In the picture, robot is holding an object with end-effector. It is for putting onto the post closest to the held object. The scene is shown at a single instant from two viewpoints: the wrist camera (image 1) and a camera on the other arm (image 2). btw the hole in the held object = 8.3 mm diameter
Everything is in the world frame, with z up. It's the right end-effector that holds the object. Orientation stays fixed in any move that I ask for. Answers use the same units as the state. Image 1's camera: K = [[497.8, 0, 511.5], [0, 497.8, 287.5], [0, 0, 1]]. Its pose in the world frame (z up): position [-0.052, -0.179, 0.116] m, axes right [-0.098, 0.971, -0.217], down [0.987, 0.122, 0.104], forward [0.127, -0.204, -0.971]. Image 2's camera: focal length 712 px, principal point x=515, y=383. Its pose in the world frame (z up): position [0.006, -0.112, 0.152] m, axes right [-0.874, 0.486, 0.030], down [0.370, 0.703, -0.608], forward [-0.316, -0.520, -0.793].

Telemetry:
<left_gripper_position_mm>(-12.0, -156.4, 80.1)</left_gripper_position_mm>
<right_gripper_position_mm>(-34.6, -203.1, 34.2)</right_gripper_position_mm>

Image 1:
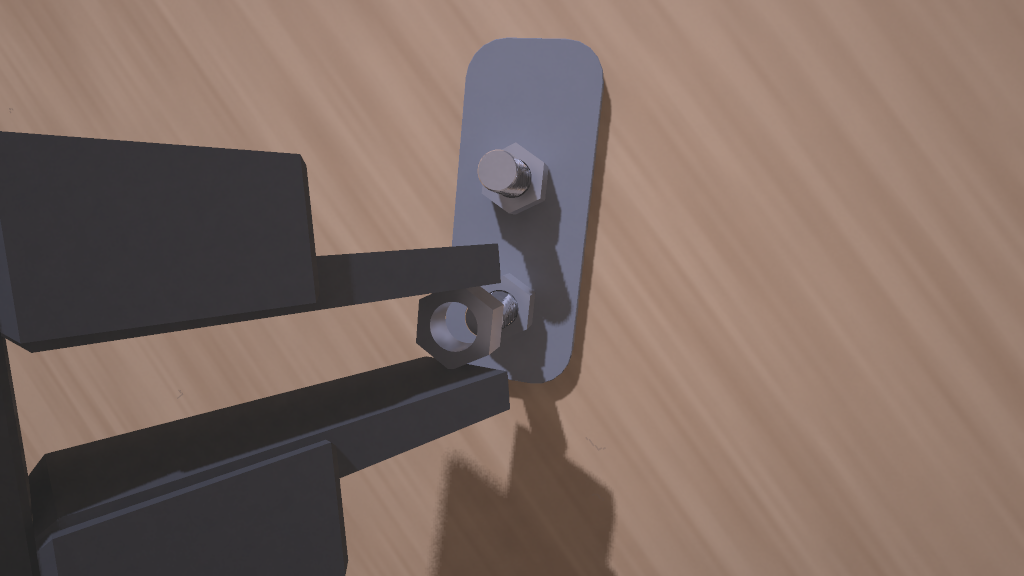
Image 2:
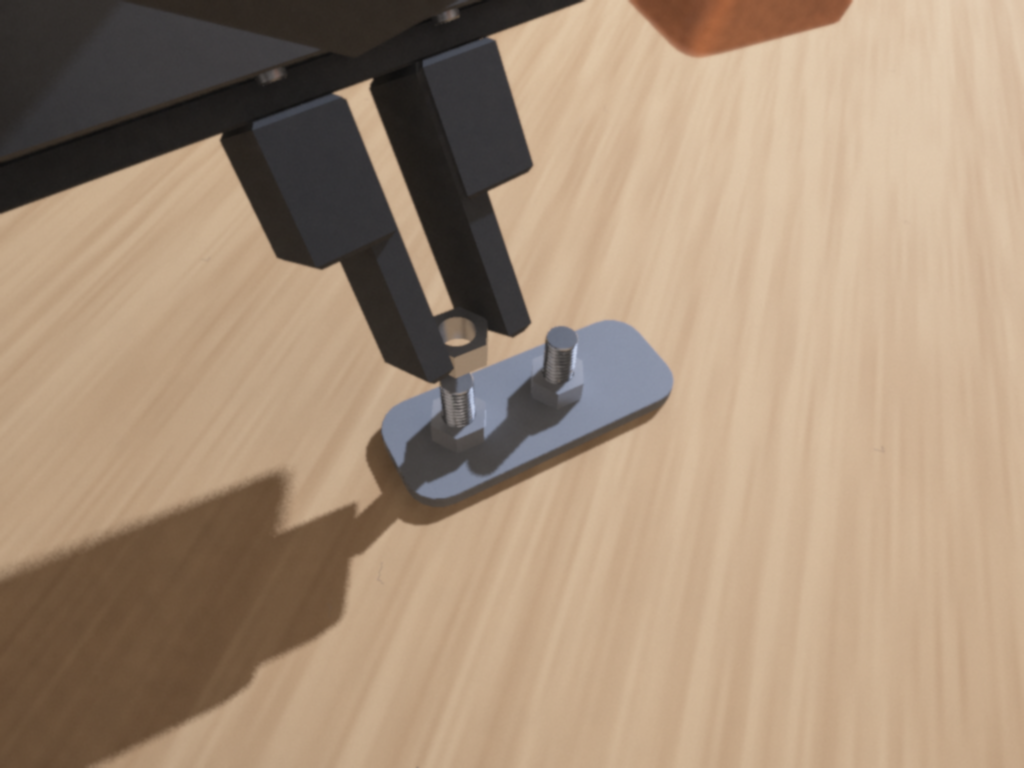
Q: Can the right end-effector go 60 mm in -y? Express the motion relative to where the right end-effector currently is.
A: (0.0, -60.0, 0.0)
